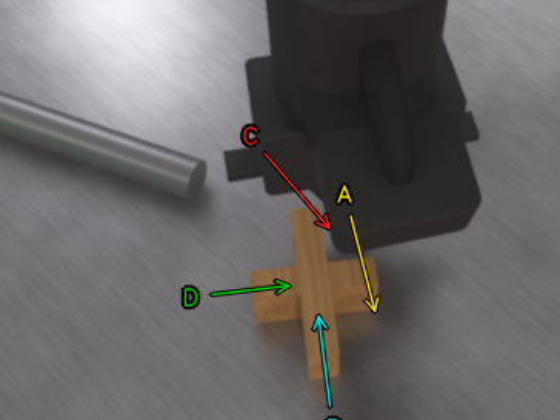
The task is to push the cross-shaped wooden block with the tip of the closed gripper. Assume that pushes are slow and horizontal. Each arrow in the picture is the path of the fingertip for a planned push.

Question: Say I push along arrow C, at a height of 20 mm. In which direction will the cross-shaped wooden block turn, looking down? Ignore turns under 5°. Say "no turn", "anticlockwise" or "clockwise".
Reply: clockwise
